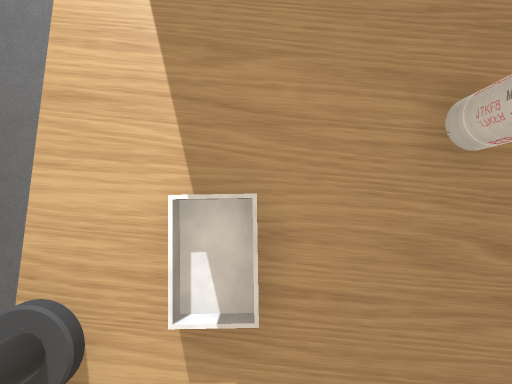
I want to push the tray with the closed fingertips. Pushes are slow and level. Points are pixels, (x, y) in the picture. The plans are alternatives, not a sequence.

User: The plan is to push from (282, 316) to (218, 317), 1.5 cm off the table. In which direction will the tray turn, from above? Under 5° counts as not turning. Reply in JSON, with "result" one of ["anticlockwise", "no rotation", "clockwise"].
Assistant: {"result": "clockwise"}

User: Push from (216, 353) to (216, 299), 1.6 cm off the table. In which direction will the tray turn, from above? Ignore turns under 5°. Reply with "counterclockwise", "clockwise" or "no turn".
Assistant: no turn

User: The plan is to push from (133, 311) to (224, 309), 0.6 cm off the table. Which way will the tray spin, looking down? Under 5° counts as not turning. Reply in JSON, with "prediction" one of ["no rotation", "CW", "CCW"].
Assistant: {"prediction": "CCW"}

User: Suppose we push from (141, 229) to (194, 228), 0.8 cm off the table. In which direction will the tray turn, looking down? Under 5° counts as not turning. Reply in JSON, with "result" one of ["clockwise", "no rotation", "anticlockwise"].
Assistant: {"result": "clockwise"}

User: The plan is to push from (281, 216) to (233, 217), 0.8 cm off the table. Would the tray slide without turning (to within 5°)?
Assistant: No

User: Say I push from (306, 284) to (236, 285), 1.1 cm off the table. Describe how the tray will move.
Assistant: It slides, and turns clockwise by about 15° (seen from above).

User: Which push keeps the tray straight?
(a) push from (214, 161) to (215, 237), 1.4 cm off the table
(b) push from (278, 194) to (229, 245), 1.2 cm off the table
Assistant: (a)

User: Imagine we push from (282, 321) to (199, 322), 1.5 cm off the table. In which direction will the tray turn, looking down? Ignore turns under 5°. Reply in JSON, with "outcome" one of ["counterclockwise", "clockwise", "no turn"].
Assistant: {"outcome": "clockwise"}

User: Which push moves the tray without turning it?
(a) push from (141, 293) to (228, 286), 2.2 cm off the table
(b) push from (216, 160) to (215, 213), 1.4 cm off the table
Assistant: (b)

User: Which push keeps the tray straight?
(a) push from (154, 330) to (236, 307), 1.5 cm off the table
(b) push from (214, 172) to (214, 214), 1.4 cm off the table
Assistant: (b)
